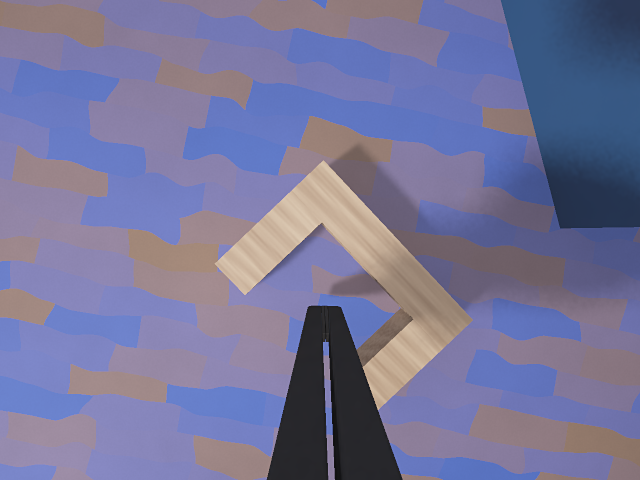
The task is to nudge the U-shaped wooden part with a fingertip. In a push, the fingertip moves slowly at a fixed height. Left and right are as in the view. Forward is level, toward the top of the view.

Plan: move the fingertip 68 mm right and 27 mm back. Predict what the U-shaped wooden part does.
It slides, and turns counterclockwise by about 25° (seen from above).

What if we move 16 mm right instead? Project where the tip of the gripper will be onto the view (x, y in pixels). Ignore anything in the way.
(361, 308)

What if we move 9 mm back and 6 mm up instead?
(324, 334)

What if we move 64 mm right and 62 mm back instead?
(466, 445)

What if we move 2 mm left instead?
(319, 309)
